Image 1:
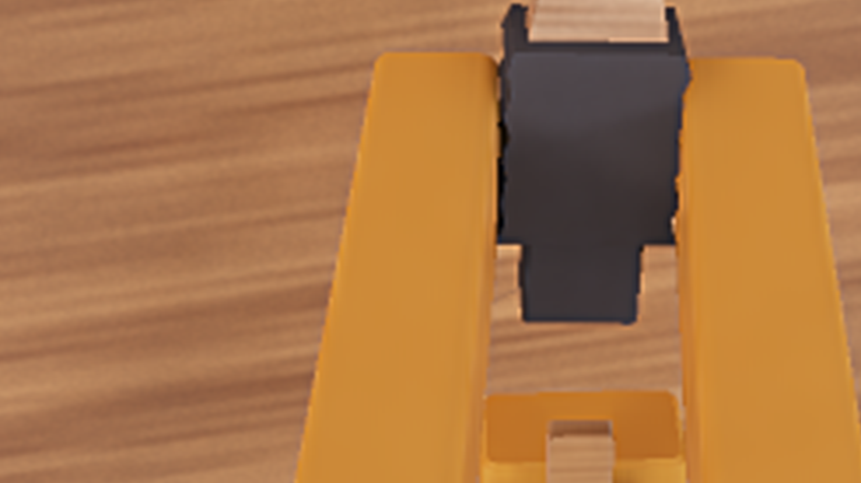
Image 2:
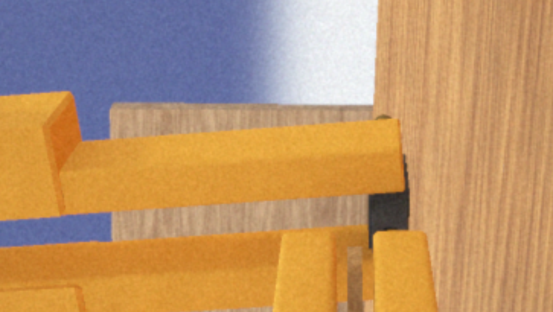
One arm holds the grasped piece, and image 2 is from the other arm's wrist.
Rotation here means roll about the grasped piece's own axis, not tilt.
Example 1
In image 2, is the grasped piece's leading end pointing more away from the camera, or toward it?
Toward
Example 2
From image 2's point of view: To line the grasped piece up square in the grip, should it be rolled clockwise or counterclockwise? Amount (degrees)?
Counterclockwise, 4.9°
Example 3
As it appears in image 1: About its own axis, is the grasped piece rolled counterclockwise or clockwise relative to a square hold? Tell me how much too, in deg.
Counterclockwise, 4.9°
